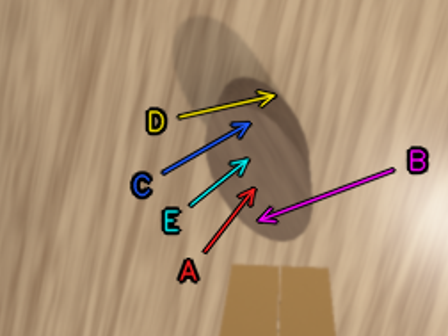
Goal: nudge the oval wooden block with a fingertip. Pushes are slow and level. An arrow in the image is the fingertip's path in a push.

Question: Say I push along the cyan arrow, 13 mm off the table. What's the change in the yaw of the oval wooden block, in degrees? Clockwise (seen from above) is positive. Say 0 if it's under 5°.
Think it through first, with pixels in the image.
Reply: The push goes from (190, 205) to (246, 160).
In the image, it goes mostly right.
The center of mass is at (262, 154). Projected to the push's height, it's at (263, 146).
The push's line passes through the center of mass.
Pushing right, through the center of mass, slides it with almost no turn.
Answer: 0
